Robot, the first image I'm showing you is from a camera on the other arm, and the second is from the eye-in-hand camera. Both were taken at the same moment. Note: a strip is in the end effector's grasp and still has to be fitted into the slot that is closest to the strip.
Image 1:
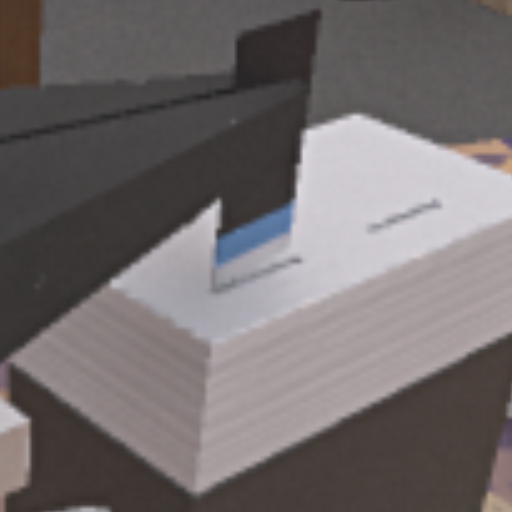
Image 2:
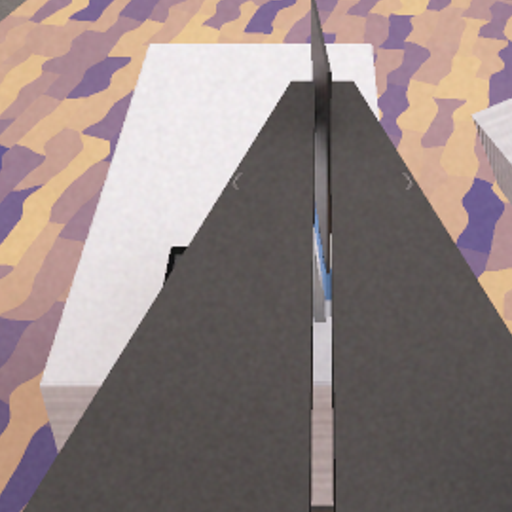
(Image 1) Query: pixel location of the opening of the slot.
(256, 274)
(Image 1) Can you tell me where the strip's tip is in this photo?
(250, 266)
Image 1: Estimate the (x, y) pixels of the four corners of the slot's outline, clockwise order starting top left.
(207, 289), (295, 255), (303, 259), (215, 294)
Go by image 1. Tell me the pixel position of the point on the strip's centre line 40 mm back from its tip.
(275, 66)
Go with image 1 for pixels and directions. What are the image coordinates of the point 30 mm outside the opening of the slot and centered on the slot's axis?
(274, 129)
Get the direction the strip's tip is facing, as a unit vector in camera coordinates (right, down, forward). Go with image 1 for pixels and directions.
[-0.03, 0.86, 0.51]
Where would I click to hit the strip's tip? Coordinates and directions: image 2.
(320, 268)
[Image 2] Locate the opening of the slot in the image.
(320, 270)
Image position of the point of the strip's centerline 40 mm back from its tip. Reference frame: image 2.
(320, 79)
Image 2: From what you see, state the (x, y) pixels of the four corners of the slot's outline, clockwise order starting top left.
(315, 225), (326, 225), (326, 320), (314, 320)
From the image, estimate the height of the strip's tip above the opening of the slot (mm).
2.4 mm
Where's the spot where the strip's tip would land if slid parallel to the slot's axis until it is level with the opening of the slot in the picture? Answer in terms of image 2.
(320, 278)
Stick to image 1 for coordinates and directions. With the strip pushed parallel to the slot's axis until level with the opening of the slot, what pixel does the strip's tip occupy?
(249, 277)
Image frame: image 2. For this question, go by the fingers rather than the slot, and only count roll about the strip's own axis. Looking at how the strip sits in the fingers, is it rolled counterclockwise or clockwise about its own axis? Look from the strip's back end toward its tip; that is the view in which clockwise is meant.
Counterclockwise
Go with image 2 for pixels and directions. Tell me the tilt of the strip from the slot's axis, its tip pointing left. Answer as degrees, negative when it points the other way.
0
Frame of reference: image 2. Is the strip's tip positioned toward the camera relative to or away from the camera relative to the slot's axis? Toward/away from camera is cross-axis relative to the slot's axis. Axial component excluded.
Toward
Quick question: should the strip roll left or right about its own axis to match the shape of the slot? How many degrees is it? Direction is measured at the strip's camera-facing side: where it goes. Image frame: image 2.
Left, 6°
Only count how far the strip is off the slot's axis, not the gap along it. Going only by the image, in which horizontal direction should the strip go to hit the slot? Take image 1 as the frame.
Rightward
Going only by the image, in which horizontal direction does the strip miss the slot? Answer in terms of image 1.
Leftward
